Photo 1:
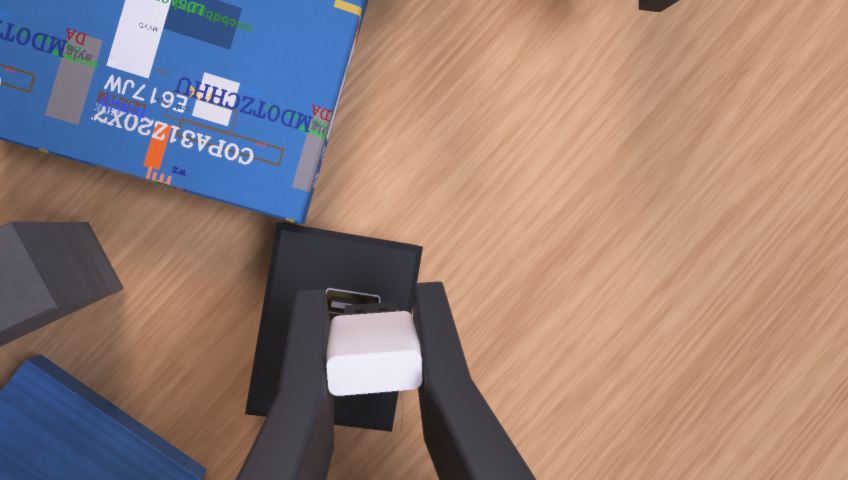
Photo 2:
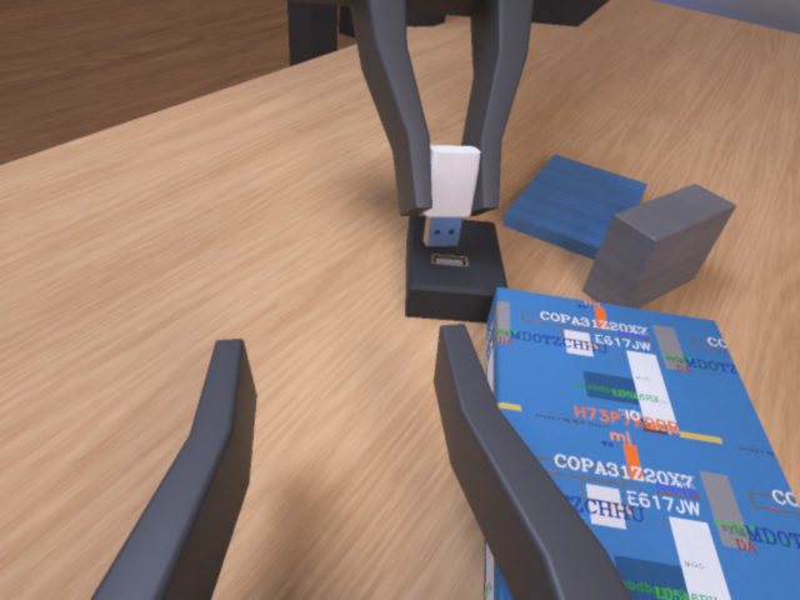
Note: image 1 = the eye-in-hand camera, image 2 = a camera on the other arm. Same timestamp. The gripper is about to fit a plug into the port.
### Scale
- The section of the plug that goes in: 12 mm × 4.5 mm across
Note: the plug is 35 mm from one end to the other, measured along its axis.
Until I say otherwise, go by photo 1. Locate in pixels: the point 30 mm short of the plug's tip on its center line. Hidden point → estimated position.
[374, 362]

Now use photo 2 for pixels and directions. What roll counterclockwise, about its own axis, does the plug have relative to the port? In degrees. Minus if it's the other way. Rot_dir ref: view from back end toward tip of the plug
+13

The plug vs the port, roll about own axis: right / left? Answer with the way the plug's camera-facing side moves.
Right

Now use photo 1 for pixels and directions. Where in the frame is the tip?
[371, 312]

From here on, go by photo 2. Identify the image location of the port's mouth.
[449, 260]

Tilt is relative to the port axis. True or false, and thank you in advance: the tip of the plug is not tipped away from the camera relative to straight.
True

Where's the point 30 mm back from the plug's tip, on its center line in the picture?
[452, 163]

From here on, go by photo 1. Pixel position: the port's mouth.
[351, 303]

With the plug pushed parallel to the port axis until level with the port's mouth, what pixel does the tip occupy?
[370, 308]

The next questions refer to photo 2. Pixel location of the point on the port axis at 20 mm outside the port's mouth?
[458, 214]

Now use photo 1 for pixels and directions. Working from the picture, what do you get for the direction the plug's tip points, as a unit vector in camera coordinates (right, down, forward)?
[-0.12, -0.20, 0.97]

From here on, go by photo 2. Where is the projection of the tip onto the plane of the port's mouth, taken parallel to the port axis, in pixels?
[437, 258]

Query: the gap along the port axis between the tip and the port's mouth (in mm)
6.9 mm

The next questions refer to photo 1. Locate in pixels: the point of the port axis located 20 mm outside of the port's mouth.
[353, 316]

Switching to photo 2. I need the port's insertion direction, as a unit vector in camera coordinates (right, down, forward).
[-0.09, 0.75, 0.66]

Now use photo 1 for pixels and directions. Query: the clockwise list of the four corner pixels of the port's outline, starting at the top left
[327, 289], [379, 297], [376, 318], [323, 310]

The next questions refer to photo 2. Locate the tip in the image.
[440, 243]

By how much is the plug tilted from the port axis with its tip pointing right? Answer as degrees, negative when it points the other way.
+1

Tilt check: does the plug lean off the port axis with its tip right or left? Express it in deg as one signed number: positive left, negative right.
-1

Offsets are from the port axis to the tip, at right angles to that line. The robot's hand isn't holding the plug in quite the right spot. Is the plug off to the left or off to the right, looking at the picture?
It's off to the left.
